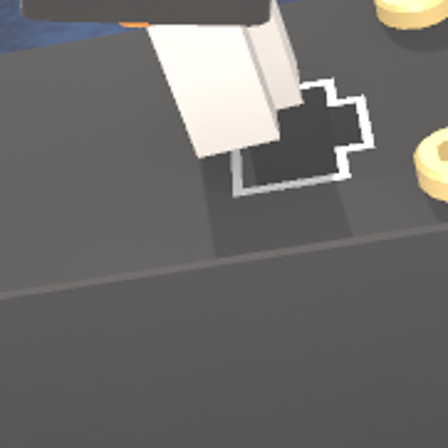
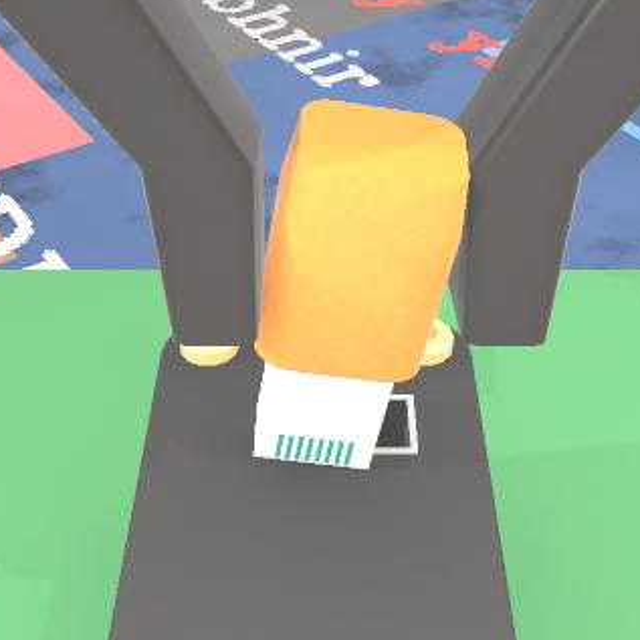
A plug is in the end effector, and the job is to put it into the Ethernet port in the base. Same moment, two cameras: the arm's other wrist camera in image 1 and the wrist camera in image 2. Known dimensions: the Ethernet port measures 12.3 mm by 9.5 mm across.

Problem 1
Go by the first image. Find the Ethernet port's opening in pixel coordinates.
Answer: (285, 134)
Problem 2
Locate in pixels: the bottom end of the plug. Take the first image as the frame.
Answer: (234, 100)
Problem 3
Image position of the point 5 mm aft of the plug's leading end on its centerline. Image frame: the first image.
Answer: (218, 55)
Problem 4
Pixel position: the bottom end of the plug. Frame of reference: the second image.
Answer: (311, 439)
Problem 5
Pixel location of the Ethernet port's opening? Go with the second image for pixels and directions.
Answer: (350, 423)
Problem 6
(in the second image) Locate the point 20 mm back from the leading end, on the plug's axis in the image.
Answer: (346, 296)
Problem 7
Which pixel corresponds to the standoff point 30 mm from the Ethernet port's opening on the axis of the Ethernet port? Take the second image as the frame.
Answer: (353, 183)
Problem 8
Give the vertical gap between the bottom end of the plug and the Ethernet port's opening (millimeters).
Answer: 1.3 mm
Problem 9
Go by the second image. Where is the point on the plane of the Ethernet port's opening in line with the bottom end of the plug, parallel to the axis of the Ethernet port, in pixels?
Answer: (311, 448)
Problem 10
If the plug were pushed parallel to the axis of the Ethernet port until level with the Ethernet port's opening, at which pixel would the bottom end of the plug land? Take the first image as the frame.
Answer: (238, 114)
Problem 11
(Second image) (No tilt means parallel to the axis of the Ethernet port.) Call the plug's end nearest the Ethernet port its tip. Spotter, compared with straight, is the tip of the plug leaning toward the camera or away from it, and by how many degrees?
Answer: Away from the camera, 5°
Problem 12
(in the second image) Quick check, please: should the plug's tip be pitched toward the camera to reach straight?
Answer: Yes
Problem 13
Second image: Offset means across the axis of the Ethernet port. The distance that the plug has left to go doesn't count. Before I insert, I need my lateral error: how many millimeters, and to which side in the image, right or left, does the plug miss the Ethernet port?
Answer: 4.1 mm, left
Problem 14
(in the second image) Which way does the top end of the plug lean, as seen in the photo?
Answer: Right
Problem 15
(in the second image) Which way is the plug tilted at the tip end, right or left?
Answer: Left
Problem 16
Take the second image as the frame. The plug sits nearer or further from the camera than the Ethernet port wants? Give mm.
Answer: Nearer, 3.7 mm.
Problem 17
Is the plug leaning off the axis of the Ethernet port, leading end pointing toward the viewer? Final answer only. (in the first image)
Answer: No
